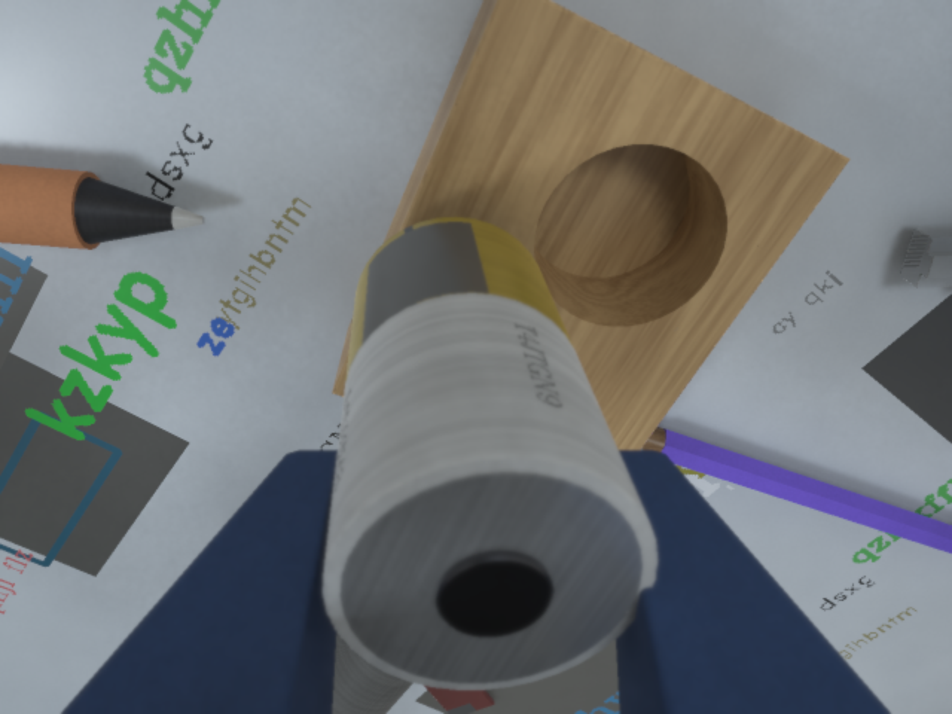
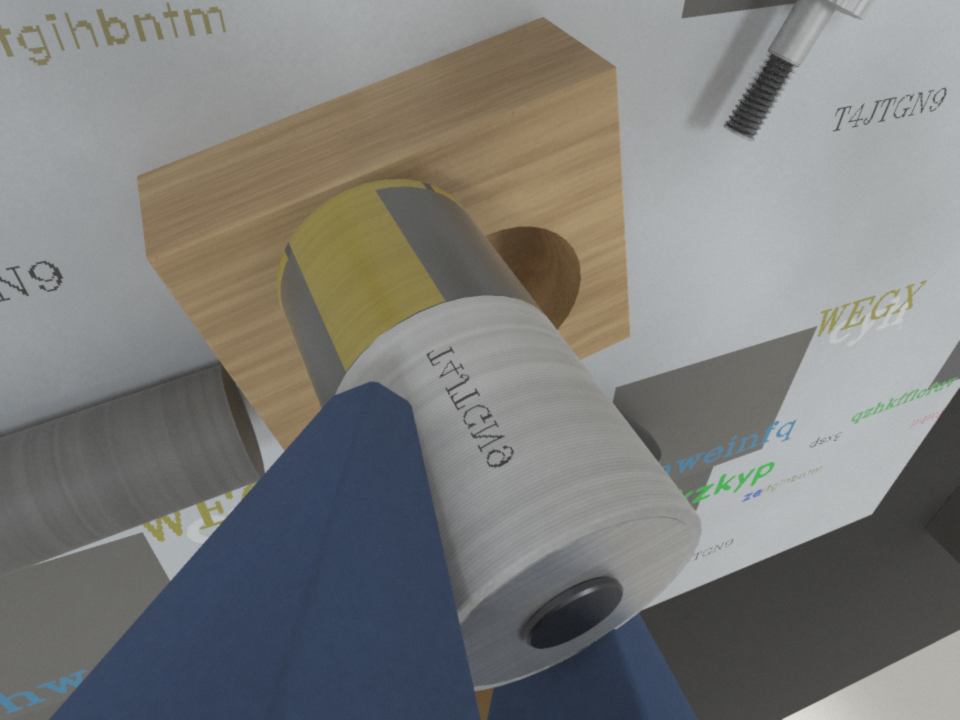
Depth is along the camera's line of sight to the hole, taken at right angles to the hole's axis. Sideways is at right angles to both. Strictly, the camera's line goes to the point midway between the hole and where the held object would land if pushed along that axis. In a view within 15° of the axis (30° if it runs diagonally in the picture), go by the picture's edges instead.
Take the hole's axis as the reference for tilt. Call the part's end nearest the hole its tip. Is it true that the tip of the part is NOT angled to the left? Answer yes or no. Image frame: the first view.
no
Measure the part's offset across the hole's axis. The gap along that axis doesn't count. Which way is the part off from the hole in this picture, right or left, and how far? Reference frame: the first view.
Left, 33.1 mm
